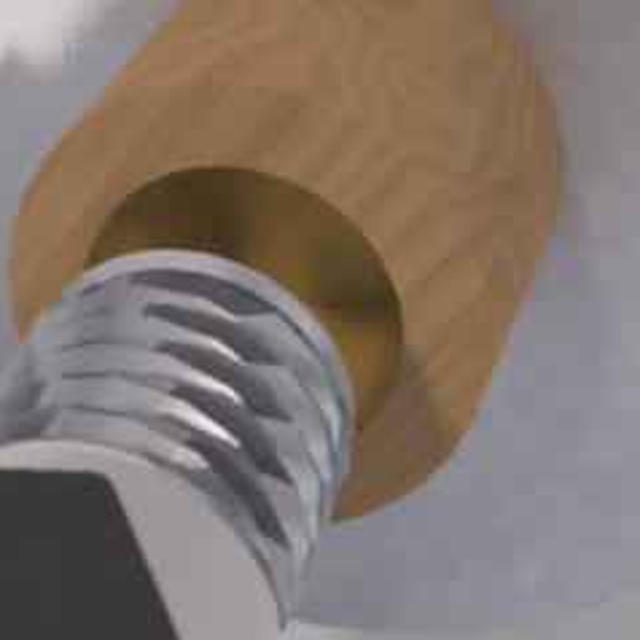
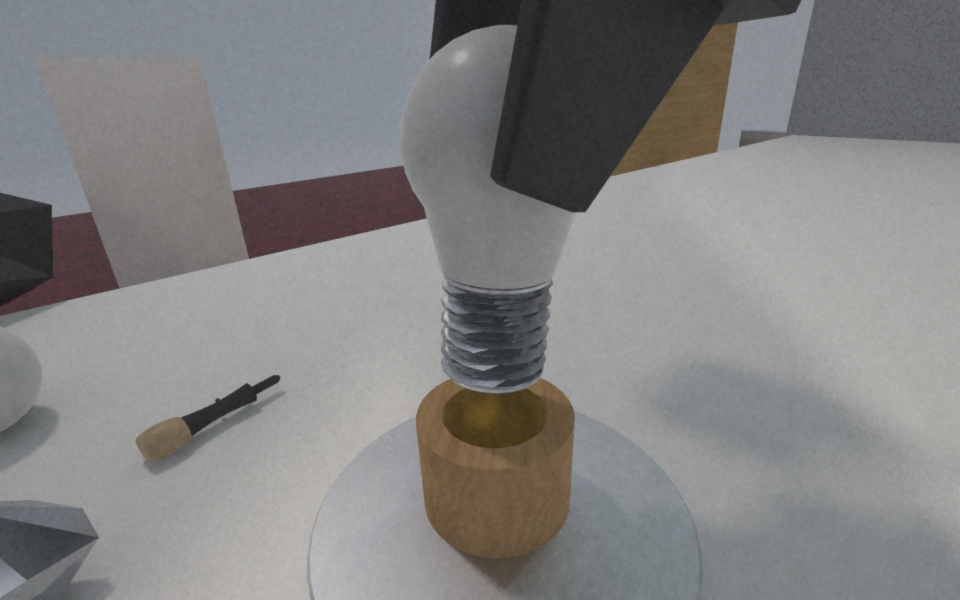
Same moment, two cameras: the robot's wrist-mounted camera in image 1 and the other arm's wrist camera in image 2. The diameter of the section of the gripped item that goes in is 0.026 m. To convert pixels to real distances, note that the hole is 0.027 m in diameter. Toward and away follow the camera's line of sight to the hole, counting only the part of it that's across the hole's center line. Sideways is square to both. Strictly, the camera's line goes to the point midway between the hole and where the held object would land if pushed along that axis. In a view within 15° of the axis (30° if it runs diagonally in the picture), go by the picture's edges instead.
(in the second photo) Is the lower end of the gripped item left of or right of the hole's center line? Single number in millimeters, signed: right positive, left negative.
0
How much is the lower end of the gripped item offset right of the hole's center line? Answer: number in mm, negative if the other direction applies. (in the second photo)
0
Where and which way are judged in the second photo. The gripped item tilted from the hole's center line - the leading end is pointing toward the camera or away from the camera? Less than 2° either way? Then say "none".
none
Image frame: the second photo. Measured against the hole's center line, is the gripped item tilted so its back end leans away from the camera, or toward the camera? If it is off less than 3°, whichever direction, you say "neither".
neither
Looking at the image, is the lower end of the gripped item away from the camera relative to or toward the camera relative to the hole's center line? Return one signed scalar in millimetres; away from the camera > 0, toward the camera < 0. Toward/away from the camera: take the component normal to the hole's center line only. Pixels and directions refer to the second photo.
1
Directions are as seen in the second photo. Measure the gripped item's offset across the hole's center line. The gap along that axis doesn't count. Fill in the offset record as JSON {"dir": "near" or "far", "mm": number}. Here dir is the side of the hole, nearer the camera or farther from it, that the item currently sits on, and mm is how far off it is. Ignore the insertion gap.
{"dir": "far", "mm": 1}
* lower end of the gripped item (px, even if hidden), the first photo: [191, 394]
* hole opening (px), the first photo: [238, 322]
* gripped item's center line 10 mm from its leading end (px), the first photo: [154, 470]
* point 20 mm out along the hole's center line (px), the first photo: [153, 460]
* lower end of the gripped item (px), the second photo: [492, 366]
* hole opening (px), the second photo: [494, 412]
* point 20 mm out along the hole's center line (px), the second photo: [493, 343]
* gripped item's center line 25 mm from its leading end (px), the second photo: [497, 271]
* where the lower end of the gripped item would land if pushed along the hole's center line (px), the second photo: [494, 408]
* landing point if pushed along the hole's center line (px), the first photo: [244, 309]
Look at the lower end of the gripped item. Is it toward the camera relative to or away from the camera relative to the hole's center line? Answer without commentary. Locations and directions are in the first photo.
toward
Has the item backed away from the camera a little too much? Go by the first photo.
No
